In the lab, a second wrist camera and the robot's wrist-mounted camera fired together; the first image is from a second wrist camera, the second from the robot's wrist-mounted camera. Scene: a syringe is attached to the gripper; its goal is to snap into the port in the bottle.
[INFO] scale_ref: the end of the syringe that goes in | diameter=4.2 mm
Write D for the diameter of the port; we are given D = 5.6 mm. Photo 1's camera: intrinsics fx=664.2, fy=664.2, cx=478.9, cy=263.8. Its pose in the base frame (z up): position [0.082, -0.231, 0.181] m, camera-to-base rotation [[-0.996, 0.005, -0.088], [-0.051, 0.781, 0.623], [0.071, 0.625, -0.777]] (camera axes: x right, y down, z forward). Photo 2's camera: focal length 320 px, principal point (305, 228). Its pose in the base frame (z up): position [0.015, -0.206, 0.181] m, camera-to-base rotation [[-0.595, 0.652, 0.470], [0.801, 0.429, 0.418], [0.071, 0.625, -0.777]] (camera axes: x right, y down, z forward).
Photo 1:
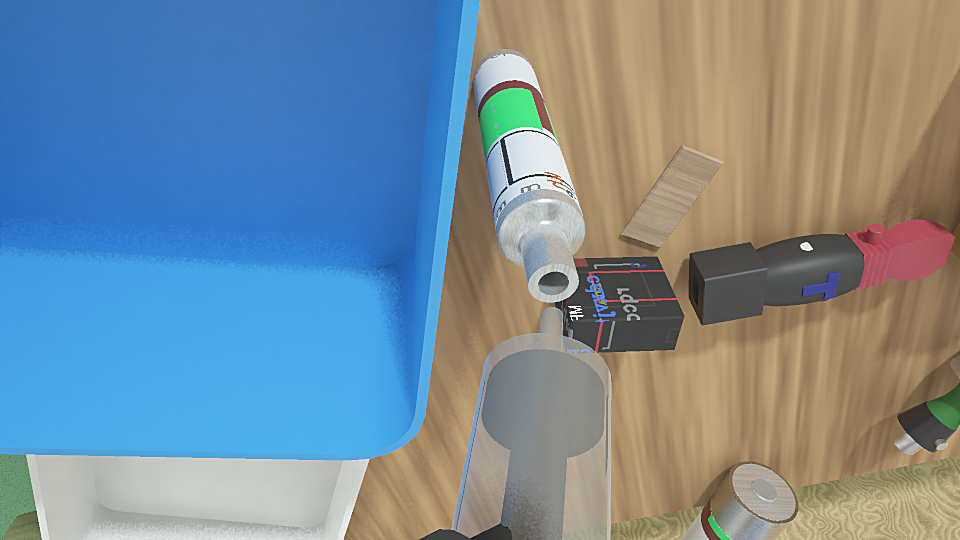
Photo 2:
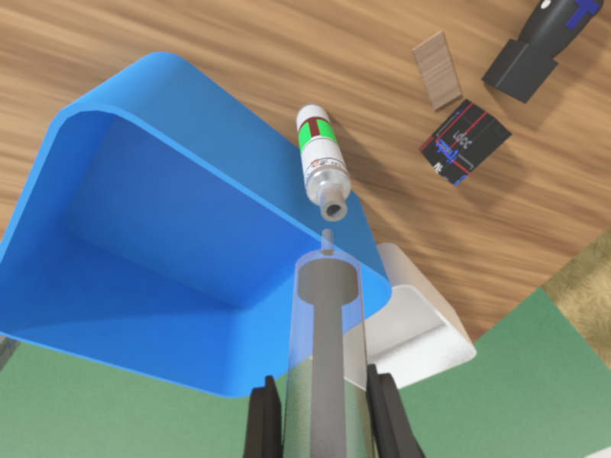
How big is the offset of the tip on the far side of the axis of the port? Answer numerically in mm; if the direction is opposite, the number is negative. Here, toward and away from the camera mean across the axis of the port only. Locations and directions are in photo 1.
-4
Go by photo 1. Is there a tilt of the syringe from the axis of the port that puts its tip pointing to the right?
Yes
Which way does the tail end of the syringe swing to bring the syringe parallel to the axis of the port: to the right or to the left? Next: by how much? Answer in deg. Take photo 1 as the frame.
13° right
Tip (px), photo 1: (552, 314)
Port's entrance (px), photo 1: (553, 283)
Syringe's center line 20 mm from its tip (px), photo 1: (543, 411)
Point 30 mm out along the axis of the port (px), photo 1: (585, 416)
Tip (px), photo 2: (327, 232)
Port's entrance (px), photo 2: (334, 211)
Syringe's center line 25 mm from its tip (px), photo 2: (327, 303)
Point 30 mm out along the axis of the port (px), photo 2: (349, 273)
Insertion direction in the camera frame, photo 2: [-0.07, -0.63, 0.78]
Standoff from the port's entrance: 11 mm
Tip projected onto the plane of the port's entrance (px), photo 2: (323, 211)
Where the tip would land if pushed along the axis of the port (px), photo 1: (542, 270)
